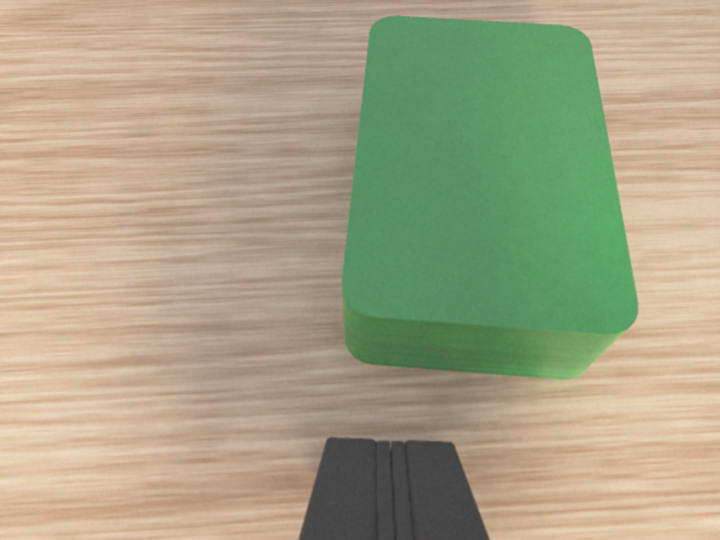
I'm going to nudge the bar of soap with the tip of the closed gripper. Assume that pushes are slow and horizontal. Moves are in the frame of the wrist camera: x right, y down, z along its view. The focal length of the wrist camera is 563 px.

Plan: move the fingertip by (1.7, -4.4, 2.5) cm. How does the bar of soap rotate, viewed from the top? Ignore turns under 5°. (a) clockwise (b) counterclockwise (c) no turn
c

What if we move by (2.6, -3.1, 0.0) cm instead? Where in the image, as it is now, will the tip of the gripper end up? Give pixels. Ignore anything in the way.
(532, 311)

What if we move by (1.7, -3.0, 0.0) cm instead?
(482, 314)
